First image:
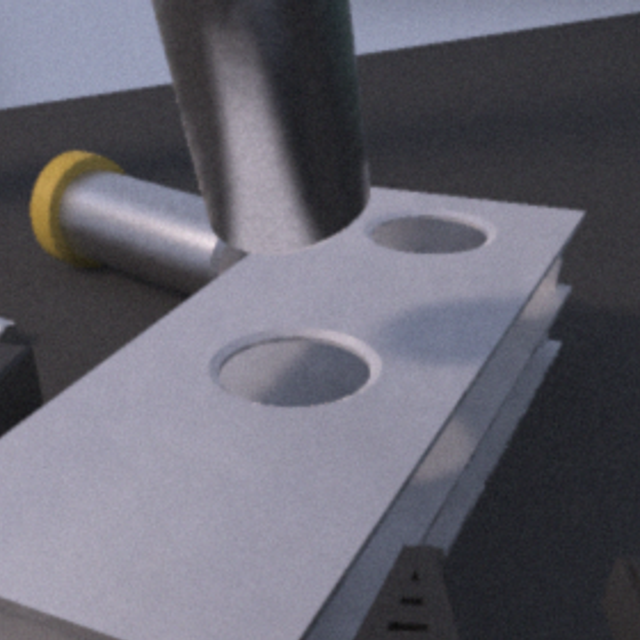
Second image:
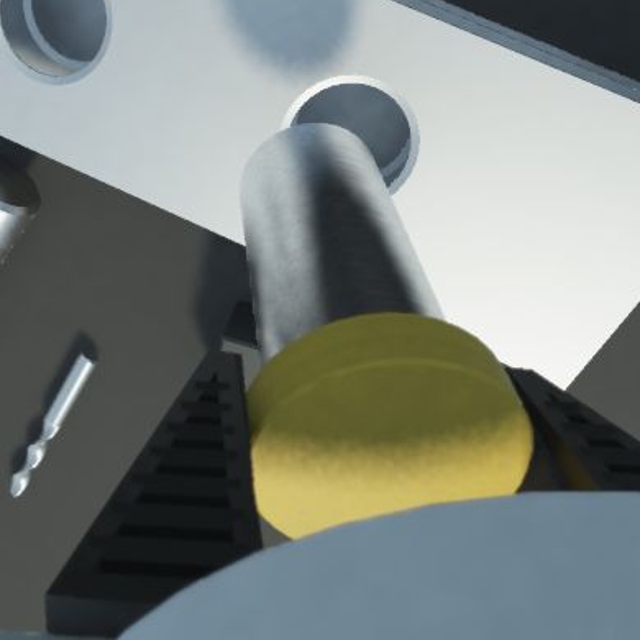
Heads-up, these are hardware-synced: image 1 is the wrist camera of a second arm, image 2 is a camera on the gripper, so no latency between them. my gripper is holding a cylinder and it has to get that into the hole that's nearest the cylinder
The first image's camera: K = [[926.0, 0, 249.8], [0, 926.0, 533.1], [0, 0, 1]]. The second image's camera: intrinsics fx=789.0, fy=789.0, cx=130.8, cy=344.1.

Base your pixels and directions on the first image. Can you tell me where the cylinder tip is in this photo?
(290, 212)
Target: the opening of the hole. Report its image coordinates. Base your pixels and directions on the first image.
(294, 364)
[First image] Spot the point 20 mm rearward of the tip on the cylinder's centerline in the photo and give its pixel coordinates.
(271, 108)
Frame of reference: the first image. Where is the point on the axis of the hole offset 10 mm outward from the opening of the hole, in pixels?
(294, 317)
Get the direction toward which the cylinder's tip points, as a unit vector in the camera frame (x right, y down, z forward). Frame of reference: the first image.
[0.20, 0.62, 0.76]
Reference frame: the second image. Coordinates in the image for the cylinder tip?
(306, 184)
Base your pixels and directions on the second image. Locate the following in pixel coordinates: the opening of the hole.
(346, 146)
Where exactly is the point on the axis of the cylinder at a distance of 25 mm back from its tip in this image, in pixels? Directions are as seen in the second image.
(322, 240)
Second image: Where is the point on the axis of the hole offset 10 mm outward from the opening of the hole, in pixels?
(343, 157)
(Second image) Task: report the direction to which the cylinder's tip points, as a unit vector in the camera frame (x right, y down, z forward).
[0.05, -0.61, 0.79]
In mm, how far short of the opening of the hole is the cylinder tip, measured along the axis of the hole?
28 mm
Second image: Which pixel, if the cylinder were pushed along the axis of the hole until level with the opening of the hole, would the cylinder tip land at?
(319, 149)
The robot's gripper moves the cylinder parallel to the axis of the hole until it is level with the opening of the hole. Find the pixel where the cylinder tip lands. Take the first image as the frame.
(291, 349)
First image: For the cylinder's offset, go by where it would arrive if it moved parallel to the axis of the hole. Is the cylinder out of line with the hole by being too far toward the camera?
No
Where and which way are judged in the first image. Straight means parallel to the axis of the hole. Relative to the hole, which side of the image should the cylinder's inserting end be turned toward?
Left
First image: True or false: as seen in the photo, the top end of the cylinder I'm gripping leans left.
True
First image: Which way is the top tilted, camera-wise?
Toward the camera.
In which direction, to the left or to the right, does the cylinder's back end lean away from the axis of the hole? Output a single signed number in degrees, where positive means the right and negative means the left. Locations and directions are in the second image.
15.9
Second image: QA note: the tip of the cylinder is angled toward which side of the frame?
Left
